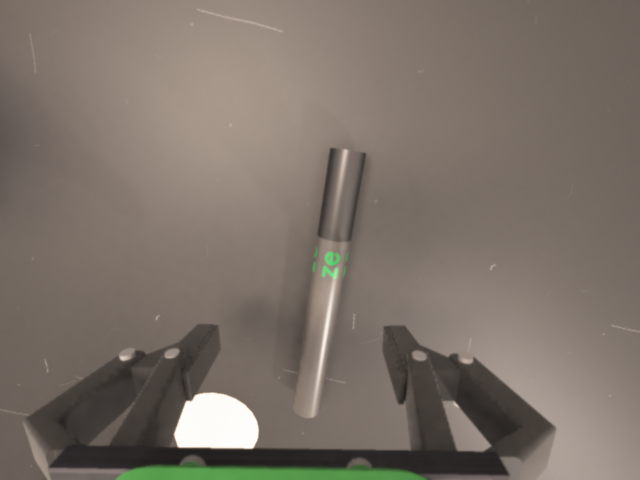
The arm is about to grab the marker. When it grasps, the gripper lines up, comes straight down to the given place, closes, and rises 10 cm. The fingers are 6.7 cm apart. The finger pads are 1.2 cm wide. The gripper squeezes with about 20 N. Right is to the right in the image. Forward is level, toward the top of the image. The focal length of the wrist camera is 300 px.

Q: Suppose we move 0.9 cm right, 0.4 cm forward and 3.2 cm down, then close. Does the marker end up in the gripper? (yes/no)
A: yes

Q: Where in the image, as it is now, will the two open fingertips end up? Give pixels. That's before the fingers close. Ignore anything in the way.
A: (258, 293) and (390, 294)
